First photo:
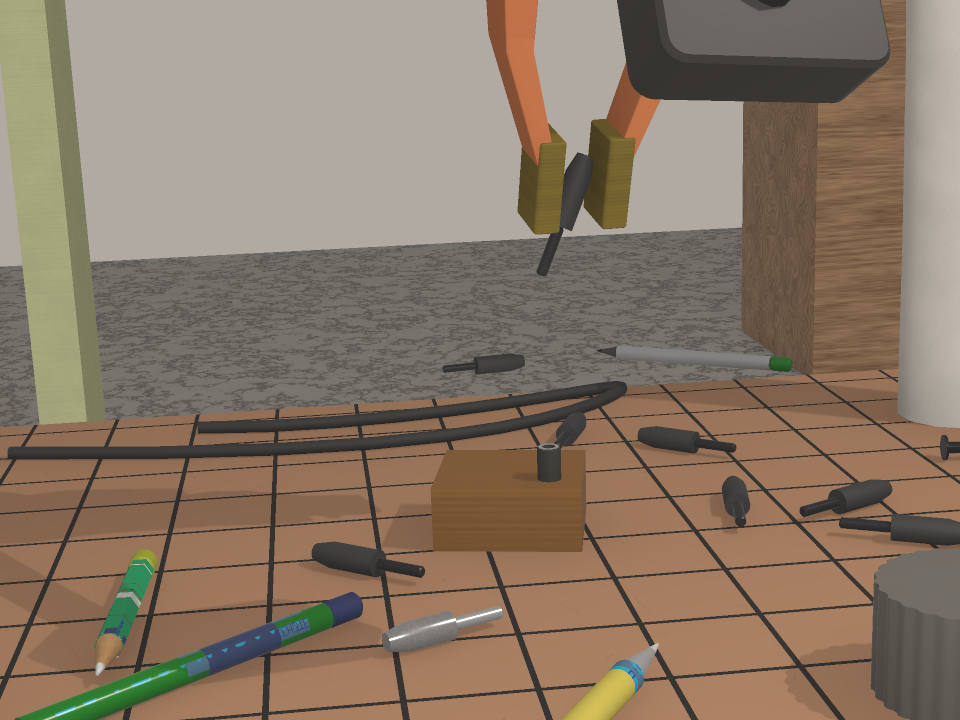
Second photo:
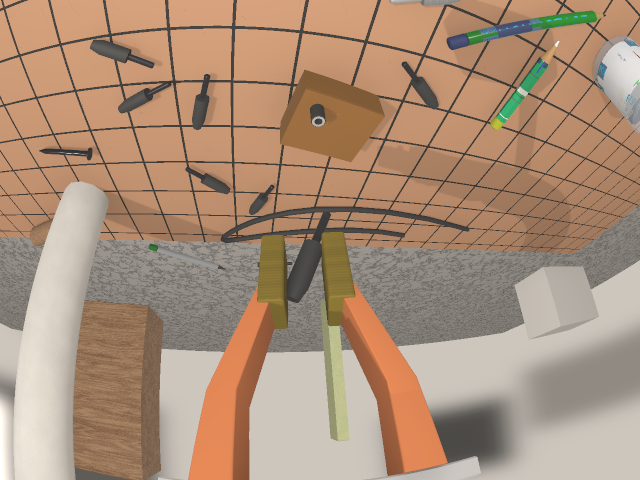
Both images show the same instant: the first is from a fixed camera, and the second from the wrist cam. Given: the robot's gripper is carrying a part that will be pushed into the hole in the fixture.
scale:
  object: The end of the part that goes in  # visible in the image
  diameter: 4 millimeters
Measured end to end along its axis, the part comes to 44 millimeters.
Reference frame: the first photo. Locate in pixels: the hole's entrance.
x=548, y=446
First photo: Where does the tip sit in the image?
x=540, y=275
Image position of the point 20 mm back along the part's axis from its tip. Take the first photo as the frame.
x=561, y=221
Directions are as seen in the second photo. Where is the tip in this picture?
x=327, y=213
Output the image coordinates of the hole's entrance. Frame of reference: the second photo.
x=318, y=121
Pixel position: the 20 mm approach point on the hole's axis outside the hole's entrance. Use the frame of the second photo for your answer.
x=321, y=145
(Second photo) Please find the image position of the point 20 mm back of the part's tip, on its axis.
x=312, y=249
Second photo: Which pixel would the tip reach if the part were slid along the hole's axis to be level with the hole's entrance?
x=318, y=127
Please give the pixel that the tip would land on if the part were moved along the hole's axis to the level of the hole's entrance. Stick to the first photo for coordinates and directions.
x=544, y=443
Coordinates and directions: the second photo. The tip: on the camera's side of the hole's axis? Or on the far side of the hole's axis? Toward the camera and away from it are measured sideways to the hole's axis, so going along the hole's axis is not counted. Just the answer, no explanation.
Far side
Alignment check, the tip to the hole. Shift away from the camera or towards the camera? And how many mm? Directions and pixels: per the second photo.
4.1 mm towards
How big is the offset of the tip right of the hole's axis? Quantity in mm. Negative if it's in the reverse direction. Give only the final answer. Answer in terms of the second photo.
-0.4
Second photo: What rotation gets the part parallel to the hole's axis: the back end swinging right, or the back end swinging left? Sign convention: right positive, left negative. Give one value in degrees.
23
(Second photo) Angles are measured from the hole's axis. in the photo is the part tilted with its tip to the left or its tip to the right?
right
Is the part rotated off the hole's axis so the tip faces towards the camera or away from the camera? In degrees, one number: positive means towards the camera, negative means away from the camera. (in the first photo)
8
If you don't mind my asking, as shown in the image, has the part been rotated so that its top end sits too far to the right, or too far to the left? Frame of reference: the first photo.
Its top end sits 22° too far to the right.
